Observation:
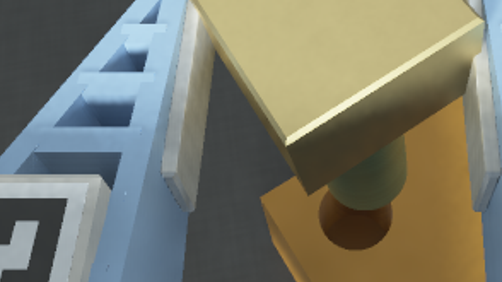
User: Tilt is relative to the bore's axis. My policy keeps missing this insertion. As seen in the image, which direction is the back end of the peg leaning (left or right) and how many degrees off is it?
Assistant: Left, 5 degrees
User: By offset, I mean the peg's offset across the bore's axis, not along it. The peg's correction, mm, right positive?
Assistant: -1.7 mm
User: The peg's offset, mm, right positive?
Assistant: 1.7 mm
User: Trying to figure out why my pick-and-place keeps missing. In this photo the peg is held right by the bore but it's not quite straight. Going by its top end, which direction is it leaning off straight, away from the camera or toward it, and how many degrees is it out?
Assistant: Toward the camera, 3°
